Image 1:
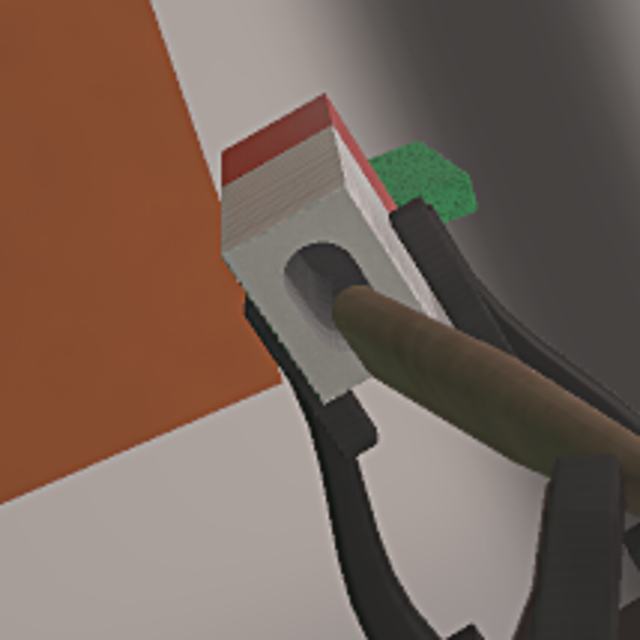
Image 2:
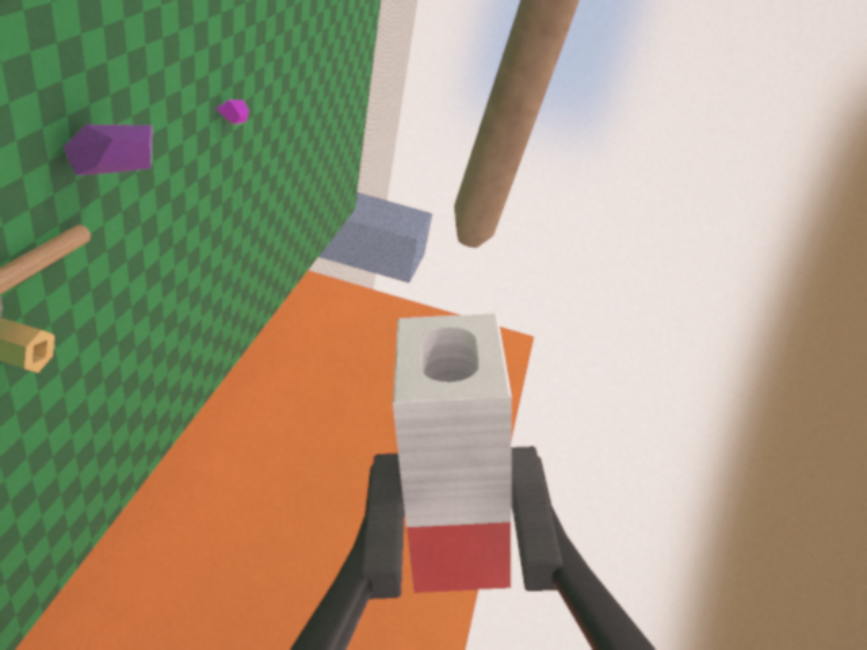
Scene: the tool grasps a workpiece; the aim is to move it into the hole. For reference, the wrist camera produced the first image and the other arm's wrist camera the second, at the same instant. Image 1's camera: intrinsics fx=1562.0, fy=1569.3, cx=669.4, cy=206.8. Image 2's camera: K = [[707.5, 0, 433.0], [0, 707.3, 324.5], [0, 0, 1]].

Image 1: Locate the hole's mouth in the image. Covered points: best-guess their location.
[335, 297]
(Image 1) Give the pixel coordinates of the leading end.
[363, 328]
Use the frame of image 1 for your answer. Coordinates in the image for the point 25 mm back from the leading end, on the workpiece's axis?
[427, 363]
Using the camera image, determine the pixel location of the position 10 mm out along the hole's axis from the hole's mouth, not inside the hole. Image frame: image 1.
[339, 320]
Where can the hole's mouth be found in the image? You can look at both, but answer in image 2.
[449, 353]
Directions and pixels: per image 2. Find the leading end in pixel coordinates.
[467, 236]
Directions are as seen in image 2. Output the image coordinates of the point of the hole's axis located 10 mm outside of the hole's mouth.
[447, 314]
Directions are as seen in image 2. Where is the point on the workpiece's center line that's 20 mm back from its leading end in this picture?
[499, 144]
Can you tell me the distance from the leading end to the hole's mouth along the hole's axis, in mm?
26.2 mm
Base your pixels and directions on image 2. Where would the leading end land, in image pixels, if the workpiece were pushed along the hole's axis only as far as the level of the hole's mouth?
[471, 343]
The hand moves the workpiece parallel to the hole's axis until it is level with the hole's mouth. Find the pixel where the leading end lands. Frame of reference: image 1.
[350, 267]
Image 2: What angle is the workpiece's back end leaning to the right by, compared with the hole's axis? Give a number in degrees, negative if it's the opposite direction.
20
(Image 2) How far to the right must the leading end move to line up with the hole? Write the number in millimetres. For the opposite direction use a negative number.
-5.0
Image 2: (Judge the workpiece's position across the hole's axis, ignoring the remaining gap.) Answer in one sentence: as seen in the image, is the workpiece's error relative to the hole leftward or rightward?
Its error is rightward.
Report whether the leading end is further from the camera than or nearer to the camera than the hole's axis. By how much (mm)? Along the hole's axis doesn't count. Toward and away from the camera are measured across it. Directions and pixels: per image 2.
further, 3.5 mm
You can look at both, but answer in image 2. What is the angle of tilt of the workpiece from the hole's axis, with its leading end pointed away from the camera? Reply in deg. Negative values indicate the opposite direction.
-1
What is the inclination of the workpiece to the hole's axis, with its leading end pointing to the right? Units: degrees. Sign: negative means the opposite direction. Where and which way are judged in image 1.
-18
